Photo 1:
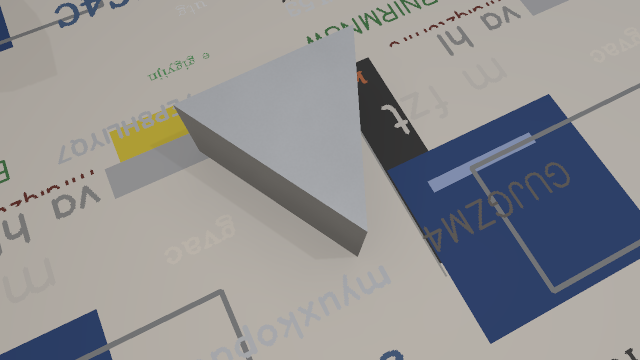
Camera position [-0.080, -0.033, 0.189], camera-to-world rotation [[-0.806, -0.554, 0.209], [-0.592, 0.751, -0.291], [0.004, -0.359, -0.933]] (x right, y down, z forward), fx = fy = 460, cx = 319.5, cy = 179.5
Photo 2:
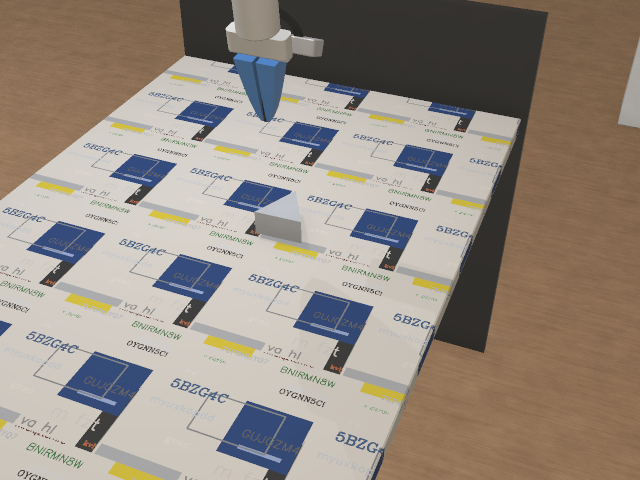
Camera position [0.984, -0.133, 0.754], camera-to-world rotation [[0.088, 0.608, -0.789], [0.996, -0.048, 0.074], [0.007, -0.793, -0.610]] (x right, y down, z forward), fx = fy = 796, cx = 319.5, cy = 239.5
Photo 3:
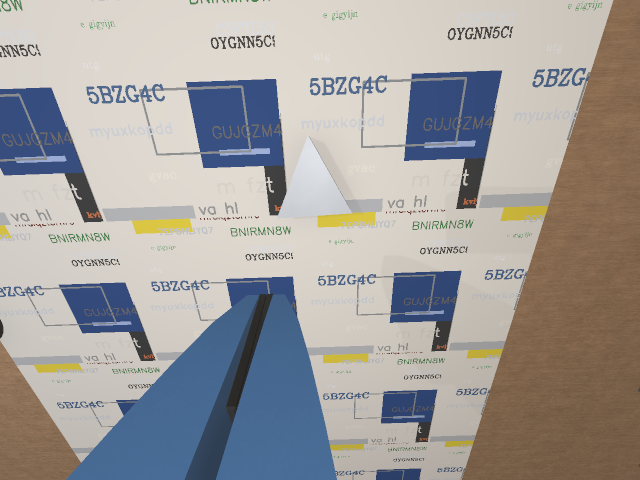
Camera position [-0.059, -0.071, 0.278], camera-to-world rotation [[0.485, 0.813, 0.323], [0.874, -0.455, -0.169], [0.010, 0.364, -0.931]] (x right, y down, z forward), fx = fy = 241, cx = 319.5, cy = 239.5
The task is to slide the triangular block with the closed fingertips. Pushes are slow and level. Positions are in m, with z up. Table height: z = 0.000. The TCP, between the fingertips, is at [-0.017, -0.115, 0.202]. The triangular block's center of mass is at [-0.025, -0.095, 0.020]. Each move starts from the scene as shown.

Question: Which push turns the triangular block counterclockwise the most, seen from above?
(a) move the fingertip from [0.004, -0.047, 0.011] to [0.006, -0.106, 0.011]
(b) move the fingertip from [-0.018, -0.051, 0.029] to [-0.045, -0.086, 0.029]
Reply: (b)

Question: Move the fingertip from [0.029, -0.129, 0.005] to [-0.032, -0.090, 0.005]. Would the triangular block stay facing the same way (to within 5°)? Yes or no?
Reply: Yes

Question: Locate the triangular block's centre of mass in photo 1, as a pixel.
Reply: [299, 138]

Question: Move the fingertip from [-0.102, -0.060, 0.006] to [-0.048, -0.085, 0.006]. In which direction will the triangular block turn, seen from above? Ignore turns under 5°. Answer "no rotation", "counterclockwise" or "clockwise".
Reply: no rotation

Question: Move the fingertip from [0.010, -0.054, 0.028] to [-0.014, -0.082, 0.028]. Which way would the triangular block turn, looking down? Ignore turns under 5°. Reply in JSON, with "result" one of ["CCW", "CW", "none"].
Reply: {"result": "CW"}

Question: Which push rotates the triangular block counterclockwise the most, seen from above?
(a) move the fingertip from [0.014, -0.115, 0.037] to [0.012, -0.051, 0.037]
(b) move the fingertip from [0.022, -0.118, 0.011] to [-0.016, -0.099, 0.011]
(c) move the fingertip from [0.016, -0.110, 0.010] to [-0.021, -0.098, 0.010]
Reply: (a)

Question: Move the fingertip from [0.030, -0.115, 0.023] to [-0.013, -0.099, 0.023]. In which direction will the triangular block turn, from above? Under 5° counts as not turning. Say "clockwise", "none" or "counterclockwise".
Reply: none

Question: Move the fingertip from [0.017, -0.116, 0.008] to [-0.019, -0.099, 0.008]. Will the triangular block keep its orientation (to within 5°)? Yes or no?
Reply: Yes

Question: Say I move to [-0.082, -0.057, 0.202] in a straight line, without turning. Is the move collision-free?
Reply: Yes.

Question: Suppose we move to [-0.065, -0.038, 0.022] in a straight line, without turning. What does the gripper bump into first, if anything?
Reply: Nothing

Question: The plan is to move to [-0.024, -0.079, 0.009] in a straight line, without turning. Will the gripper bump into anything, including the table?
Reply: Yes.
